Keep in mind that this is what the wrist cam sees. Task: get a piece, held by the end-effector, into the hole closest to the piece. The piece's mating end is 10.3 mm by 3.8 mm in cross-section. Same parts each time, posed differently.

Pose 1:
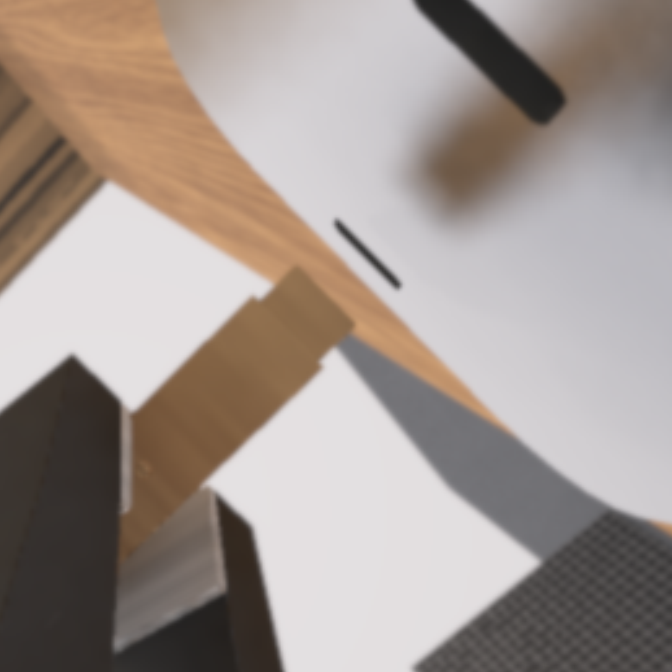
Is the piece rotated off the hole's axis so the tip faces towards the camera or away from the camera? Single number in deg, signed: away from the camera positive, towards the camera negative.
-6
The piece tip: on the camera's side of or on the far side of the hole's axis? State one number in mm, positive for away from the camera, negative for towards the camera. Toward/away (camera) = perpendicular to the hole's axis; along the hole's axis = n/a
-5.6
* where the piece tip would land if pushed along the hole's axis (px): (376, 248)

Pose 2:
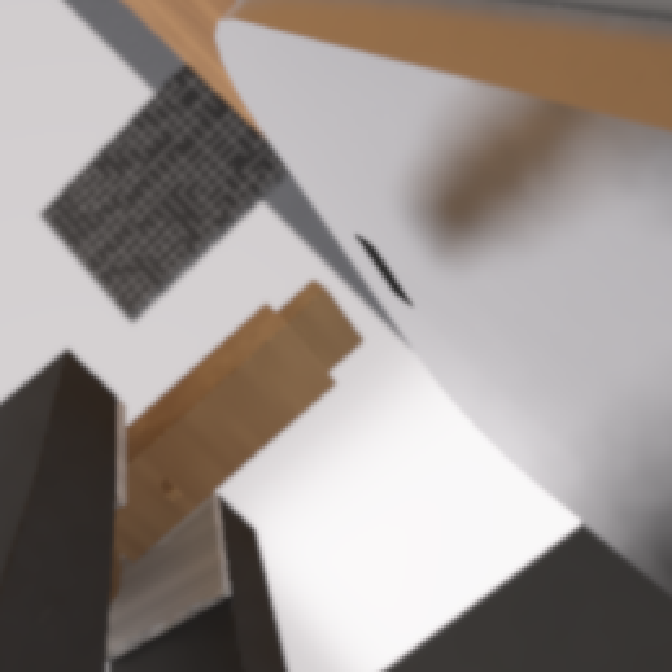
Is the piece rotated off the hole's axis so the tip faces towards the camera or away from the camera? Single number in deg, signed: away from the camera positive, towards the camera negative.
0
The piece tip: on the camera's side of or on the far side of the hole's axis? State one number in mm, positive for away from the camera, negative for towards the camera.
0.0
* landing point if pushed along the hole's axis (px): (384, 270)

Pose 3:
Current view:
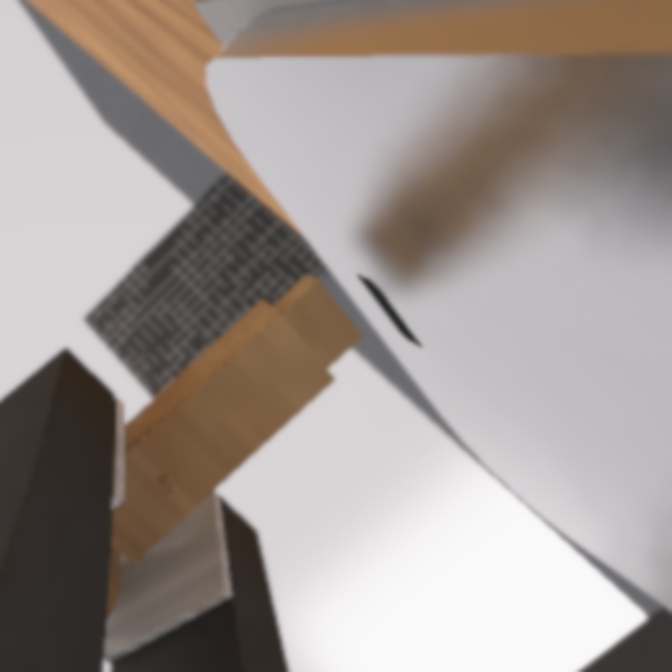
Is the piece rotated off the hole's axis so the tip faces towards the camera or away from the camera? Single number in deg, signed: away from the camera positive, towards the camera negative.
-1
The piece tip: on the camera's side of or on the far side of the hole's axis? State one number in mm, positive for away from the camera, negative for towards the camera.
+2.6
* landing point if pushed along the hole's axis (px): (358, 285)

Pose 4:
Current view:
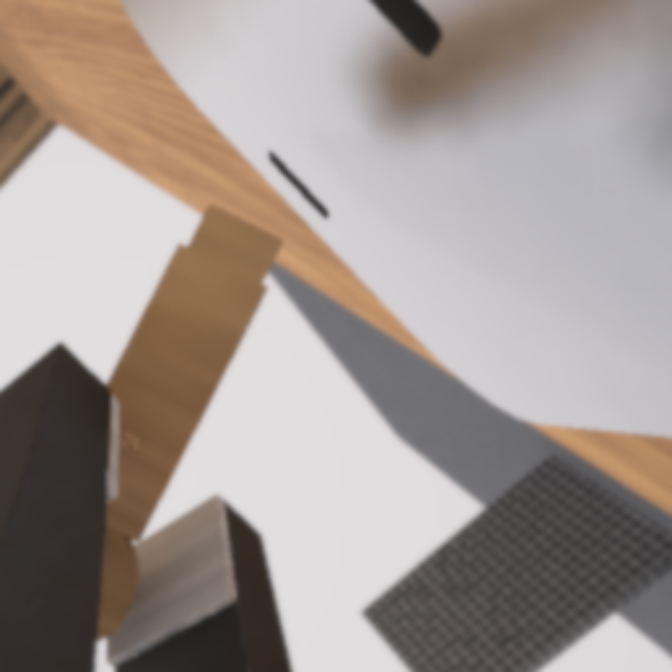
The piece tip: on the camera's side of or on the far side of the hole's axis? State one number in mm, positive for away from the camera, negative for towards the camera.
-11.1
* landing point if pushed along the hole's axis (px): (307, 163)
